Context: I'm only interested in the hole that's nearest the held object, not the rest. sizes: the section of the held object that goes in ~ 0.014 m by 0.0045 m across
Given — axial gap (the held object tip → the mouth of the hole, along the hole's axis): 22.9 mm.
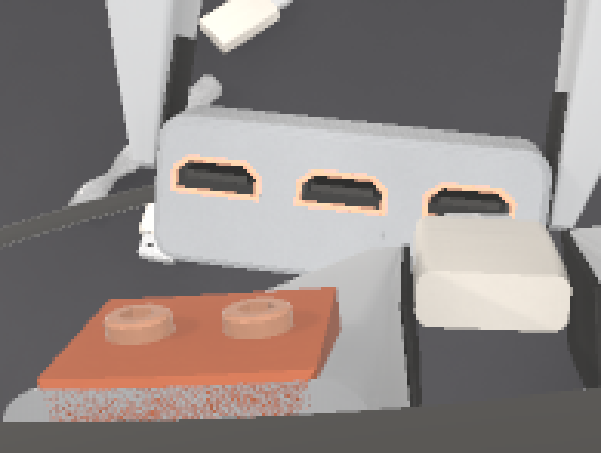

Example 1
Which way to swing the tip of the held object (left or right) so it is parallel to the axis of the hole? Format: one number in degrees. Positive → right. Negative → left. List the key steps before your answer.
Tip at (477, 226)
30 mm back along its center line: (489, 281)
If it were straight, that would be at (488, 281)
The difference has a component of 0.5 px right
At about 7.73 px/mm, that's 0.5 / 7.73 = 0.1 mm
Its rear end leans asin(0.1 / 30) = 0° that way
Final answer: 0

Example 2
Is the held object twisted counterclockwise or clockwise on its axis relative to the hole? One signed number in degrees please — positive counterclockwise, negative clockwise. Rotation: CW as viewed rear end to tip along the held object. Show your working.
Across its tip, its midline runs from (433, 224) to (521, 228)
Matched to the hole, that would run from (433, 222) to (521, 230)
So it's rolled about 3° counterclockwise
Final answer: 3

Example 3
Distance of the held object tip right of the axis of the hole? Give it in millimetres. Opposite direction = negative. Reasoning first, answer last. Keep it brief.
Tip at (477, 226), hole at (469, 204)
Gap along the axis ≈ 22.9 mm
Pushed straight in, it lands at (471, 196)
Its miss has a component of 1.6 px right
Scale that way ≈ 5.58 px/mm
Offset = 1.6 / 5.58 = 0.3 mm
Final answer: 0.3

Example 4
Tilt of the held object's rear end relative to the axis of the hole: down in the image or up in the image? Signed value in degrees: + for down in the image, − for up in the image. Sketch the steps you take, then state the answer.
Tip at (477, 226)
30 mm back along its center line: (489, 281)
If it were straight, that would be at (488, 281)
The difference has a component of 0.2 px up in the image
At about 7.35 px/mm, that's 0.2 / 7.35 = 0.0 mm
Its rear end leans asin(0.0 / 30) = 0° that way
Final answer: 0

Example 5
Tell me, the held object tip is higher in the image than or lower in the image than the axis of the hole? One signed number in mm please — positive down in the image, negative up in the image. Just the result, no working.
-1.5

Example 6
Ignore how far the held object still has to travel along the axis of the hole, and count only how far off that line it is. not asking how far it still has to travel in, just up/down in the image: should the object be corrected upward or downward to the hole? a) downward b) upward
a

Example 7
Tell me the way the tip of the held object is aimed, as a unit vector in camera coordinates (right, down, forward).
[0.00, -0.07, 1.00]

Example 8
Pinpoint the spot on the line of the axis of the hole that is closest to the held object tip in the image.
(475, 236)
